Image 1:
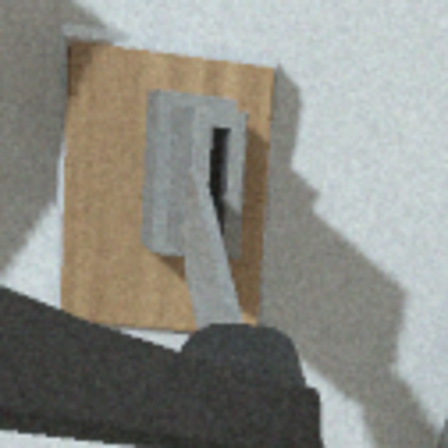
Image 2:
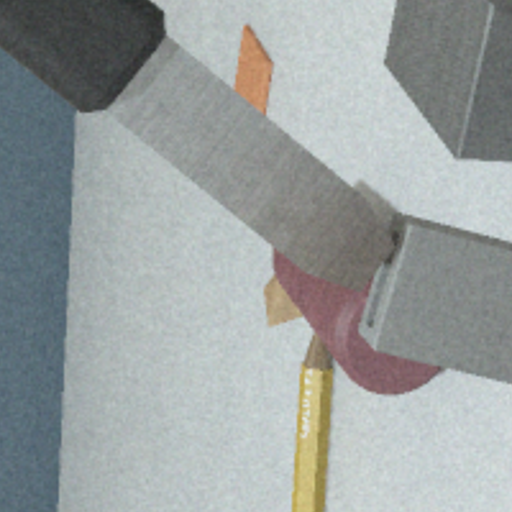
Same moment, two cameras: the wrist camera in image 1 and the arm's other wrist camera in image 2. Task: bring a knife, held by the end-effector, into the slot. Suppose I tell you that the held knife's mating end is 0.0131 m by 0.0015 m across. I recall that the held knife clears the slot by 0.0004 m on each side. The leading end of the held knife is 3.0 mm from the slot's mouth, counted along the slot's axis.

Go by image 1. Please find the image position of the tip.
[189, 198]

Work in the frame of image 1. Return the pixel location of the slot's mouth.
[217, 184]

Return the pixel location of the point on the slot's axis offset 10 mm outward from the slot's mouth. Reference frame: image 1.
[228, 187]

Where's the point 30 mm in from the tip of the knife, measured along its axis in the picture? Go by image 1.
[217, 318]

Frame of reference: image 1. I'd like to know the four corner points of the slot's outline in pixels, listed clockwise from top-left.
[211, 126], [230, 128], [223, 240], [205, 238]

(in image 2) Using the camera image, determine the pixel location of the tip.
[377, 268]

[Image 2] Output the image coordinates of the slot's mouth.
[382, 279]

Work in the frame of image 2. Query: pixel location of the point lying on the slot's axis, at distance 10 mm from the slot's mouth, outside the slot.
[317, 262]

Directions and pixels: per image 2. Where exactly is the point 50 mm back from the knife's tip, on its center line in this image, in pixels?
[99, 43]

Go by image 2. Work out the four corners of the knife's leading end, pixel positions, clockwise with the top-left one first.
[394, 245], [396, 247], [359, 292], [358, 290]

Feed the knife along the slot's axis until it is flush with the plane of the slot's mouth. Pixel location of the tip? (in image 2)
[396, 274]

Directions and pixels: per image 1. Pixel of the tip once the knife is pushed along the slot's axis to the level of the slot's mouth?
[186, 197]

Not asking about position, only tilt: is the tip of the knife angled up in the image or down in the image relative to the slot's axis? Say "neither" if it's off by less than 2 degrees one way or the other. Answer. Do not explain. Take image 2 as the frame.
down

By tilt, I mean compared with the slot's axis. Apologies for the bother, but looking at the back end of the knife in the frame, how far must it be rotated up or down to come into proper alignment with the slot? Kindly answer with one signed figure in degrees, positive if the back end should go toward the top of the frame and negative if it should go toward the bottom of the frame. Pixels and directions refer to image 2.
-23°

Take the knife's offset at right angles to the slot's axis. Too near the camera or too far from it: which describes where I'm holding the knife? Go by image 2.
Too near the camera.

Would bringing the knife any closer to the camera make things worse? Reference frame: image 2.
Yes

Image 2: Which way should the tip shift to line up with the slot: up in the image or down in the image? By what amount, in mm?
down, 1 mm

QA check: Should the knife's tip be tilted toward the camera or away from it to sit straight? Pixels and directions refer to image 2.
The tip should be tilted 4° toward the camera.

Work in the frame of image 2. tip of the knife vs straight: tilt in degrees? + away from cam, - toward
+4°

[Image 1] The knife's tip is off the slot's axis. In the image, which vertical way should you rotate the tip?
Down

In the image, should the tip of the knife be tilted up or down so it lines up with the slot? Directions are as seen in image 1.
down
